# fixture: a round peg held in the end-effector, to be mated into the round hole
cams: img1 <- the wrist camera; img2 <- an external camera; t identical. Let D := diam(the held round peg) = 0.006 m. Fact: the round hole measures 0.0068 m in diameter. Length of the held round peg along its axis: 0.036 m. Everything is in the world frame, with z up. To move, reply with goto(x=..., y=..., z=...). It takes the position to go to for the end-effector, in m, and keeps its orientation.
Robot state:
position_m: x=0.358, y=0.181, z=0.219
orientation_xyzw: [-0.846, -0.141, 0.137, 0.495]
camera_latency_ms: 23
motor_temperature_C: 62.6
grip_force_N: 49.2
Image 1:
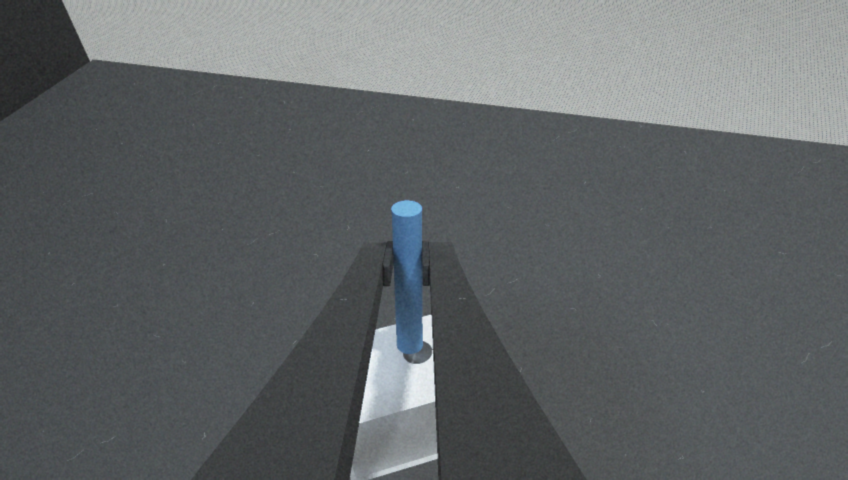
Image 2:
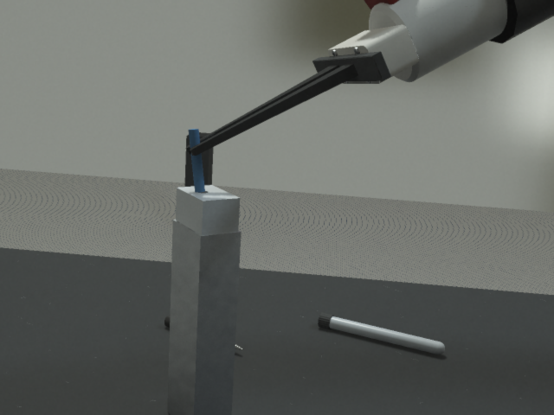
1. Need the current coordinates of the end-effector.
x=0.358, y=0.181, z=0.219

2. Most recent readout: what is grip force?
49.2 N
